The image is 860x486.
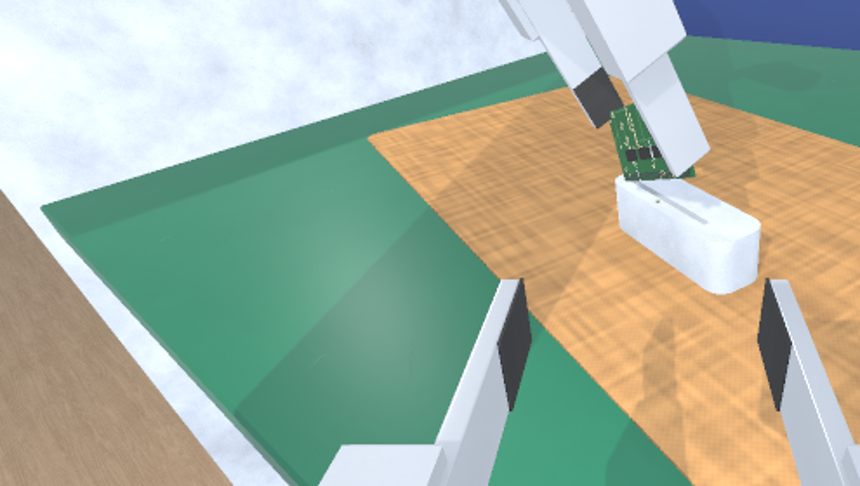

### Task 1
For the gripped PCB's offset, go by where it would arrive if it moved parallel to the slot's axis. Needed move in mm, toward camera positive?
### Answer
-27.6 mm

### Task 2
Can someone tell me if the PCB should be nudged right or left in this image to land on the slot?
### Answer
It should be nudged right.

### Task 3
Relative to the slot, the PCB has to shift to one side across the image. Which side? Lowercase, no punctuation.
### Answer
right

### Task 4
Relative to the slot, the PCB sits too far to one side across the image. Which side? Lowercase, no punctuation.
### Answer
left

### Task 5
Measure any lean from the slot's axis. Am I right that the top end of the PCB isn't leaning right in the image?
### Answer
Yes

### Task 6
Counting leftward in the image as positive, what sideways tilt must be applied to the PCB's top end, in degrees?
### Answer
-11°

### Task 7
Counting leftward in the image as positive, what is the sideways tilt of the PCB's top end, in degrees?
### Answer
11°

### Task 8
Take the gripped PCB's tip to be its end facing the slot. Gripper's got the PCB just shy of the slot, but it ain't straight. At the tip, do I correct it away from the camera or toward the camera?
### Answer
Away
